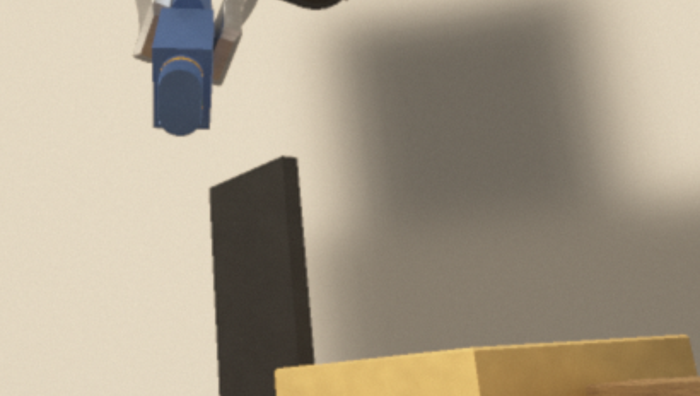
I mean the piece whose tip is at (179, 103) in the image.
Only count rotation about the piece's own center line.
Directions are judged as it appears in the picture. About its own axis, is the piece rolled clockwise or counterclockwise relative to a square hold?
counterclockwise
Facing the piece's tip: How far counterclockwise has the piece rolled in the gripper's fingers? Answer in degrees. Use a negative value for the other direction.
19
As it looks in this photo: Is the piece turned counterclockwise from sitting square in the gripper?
yes
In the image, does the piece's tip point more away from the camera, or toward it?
toward
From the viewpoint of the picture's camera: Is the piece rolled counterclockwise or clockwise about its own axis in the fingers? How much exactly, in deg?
counterclockwise, 19°
